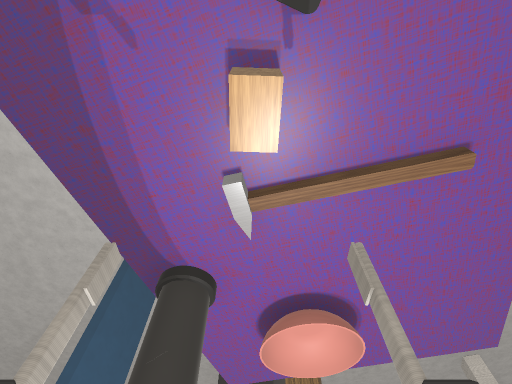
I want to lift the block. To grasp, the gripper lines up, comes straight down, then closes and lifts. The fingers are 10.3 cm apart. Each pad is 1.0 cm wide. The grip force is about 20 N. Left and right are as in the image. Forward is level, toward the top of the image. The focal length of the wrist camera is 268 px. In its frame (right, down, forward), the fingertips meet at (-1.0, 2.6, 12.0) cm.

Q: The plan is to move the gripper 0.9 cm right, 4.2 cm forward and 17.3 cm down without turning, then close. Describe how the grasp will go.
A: It's held firmly, and lifts cleanly.

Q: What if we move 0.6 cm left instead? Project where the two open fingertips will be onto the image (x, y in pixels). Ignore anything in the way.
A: (105, 250) and (335, 250)

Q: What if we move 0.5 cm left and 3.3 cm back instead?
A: (127, 297) and (327, 297)

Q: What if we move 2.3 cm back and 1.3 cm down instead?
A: (140, 264) and (334, 263)

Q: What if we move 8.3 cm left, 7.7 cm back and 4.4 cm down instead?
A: (60, 282) and (199, 282)

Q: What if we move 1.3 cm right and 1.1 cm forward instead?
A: (143, 232) and (384, 232)

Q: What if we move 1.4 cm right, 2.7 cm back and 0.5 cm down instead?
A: (164, 280) and (363, 280)

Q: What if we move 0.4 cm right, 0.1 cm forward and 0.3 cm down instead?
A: (129, 243) and (355, 243)

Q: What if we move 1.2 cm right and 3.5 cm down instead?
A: (167, 204) and (351, 204)
